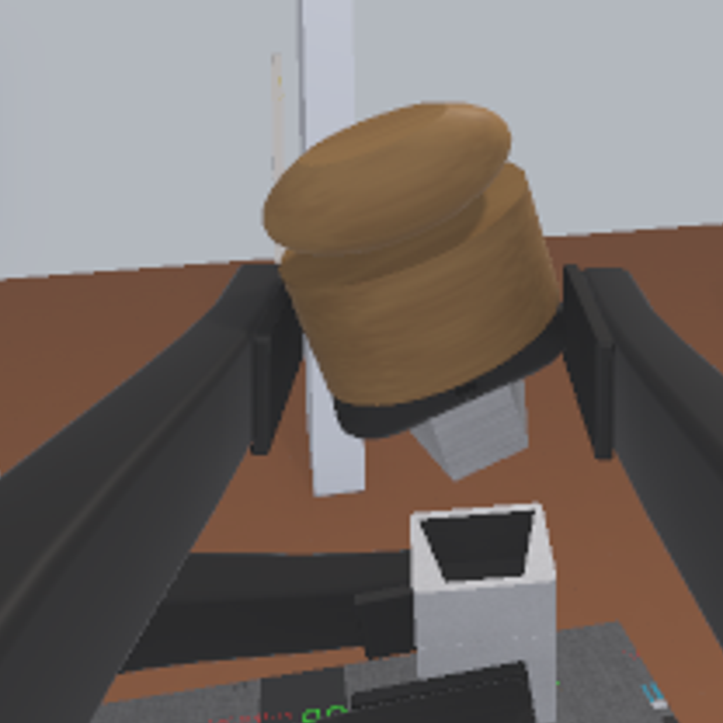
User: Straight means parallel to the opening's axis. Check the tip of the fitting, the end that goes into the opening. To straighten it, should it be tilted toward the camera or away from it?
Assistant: Toward the camera
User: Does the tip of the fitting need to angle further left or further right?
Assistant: Further left
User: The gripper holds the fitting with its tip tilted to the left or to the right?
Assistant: The tip is tilted to the right.
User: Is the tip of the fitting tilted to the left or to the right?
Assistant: The tip is tilted to the right.
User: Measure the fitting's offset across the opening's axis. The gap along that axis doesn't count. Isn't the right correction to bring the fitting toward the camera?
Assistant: No
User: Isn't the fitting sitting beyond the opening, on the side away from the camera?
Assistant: No
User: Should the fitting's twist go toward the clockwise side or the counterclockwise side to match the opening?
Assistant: clockwise
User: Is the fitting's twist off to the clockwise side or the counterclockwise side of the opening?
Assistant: counterclockwise
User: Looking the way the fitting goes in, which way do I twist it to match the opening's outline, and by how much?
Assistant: Clockwise, 11°
